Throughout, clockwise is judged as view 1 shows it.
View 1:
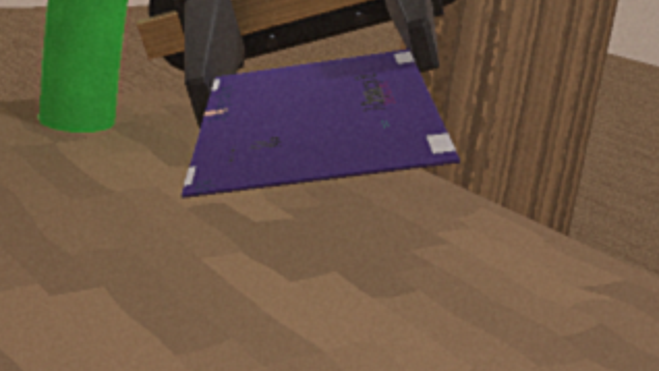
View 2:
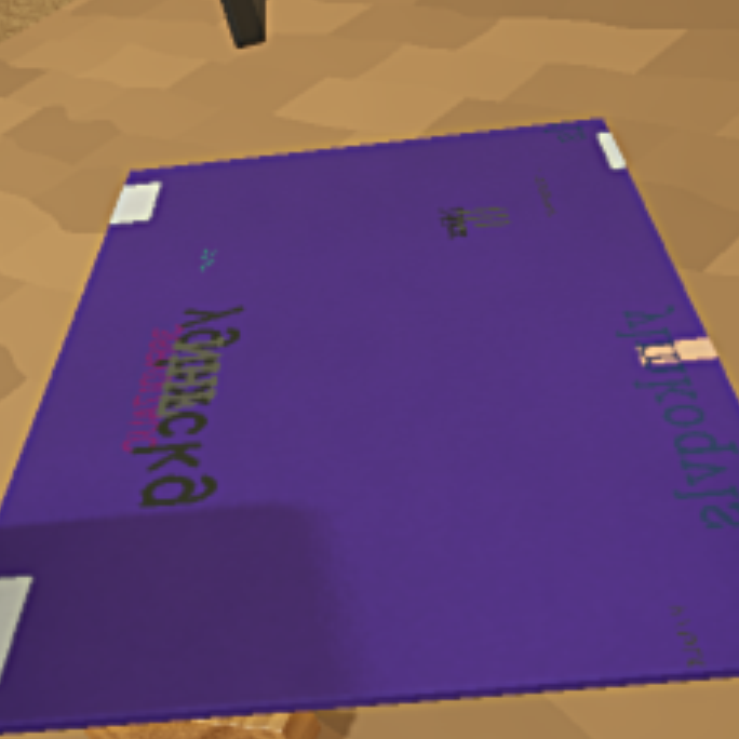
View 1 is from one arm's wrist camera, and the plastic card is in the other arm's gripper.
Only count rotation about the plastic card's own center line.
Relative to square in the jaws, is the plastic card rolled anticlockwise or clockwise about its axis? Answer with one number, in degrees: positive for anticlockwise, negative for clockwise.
-7
